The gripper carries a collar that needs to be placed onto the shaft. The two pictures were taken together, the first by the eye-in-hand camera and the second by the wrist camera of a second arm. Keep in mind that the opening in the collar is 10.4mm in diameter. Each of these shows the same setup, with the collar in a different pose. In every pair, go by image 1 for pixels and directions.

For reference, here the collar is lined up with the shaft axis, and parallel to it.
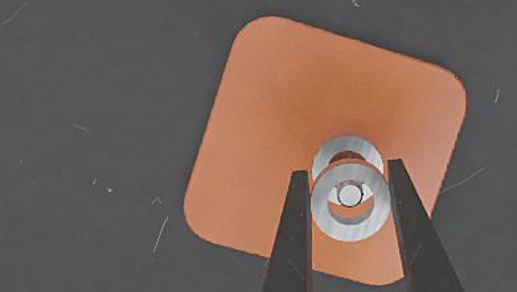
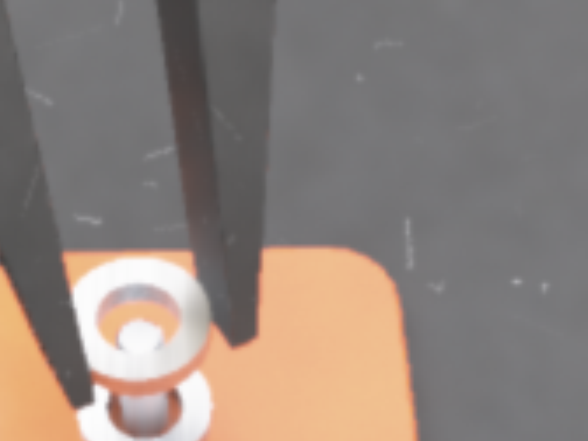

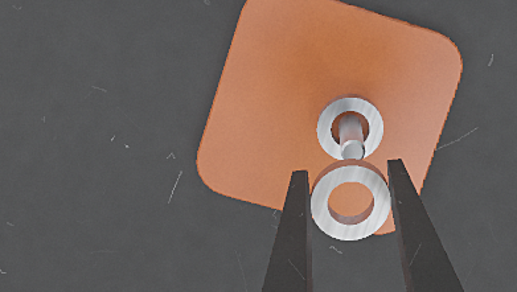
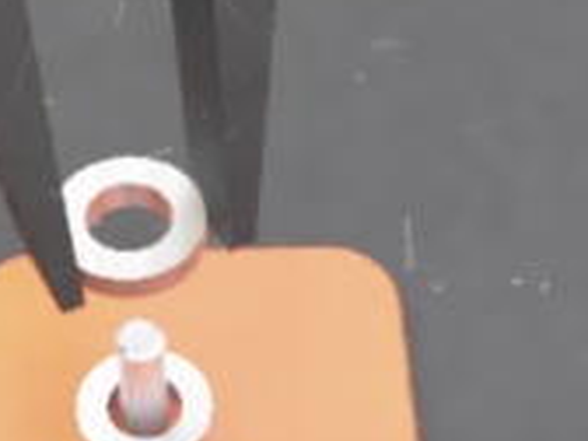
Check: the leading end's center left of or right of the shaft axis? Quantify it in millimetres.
Left, 1.8 mm
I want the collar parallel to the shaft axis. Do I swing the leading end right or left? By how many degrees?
0°

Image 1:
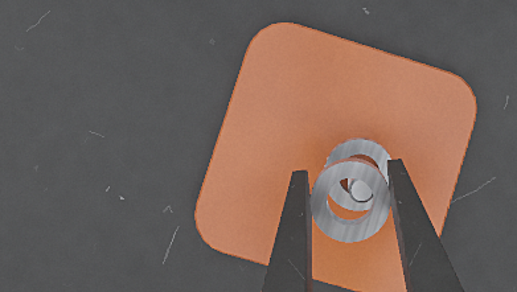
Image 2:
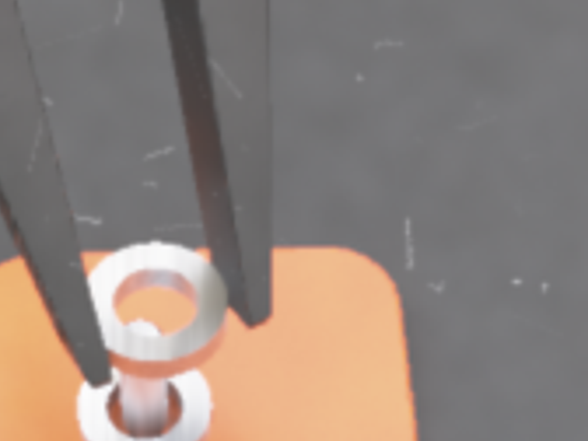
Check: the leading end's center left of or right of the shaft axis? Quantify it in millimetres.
Left, 2.6 mm
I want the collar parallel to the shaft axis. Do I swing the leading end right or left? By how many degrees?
Left, 1°

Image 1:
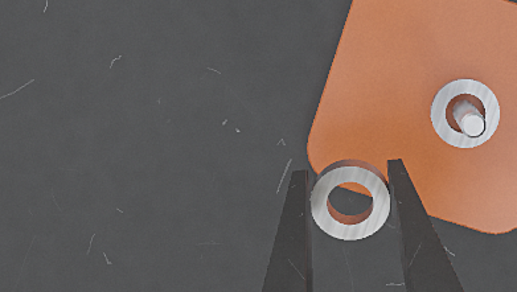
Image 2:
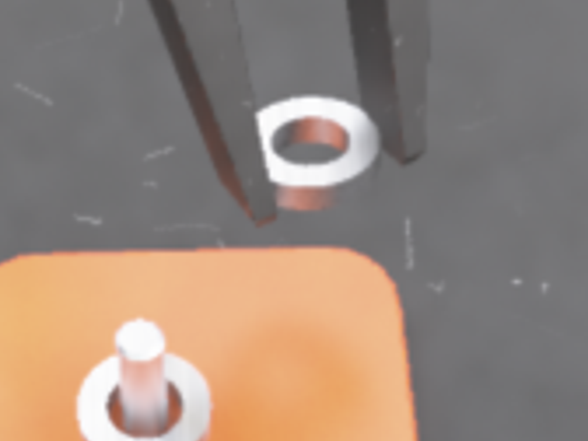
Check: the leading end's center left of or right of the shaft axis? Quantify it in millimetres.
Left, 28.5 mm
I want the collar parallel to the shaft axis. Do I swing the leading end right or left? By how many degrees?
0°
